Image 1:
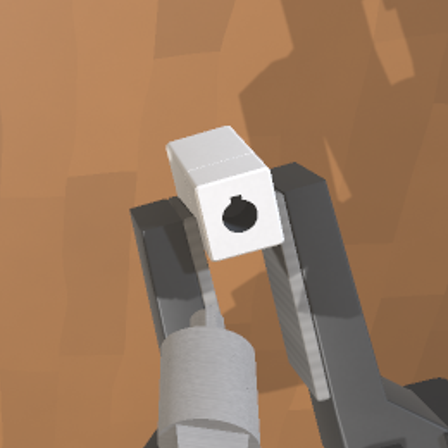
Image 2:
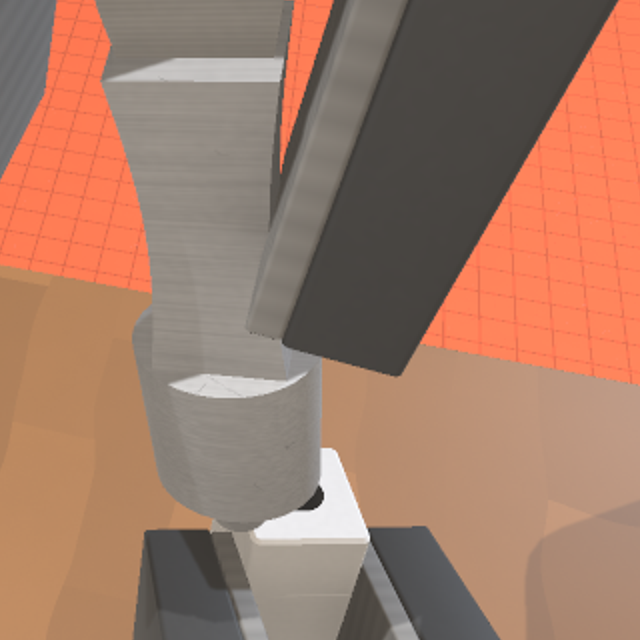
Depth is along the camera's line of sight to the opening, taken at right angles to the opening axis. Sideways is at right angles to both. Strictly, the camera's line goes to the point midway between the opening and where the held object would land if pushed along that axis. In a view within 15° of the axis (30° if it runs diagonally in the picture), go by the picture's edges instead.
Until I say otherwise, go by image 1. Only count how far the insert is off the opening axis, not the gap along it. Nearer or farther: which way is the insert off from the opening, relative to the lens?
Farther
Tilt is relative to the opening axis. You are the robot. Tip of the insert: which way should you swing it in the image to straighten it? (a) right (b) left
b
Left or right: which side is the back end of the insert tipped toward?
Left
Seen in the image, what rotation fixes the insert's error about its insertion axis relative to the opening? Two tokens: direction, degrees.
anticlockwise 18.9
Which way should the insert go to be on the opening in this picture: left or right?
right
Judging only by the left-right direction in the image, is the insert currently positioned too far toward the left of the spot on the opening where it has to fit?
Yes
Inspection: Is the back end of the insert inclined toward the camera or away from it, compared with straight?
The back end is inclined 9.1° away from the camera.
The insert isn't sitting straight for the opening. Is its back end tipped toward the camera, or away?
Away
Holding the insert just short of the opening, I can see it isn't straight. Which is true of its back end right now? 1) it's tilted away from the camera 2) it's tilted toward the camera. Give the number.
1
